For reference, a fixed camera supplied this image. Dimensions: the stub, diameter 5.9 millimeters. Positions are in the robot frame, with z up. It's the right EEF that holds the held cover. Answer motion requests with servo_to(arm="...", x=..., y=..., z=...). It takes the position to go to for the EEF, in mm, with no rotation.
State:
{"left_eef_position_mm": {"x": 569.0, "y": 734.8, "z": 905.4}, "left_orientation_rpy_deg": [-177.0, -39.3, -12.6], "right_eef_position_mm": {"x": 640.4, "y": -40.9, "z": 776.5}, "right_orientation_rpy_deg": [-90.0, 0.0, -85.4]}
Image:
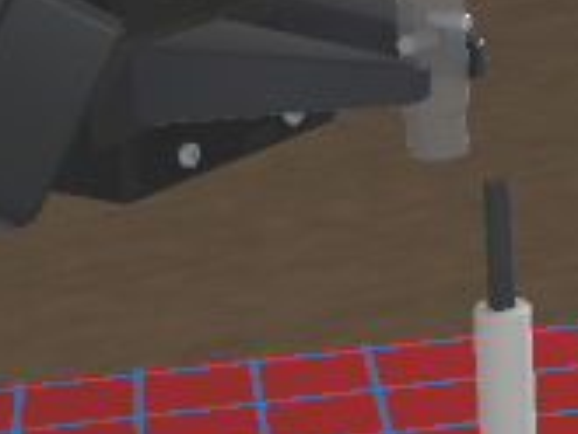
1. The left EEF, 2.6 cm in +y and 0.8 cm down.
servo_to(arm="left", x=569.0, y=760.8, z=897.4)
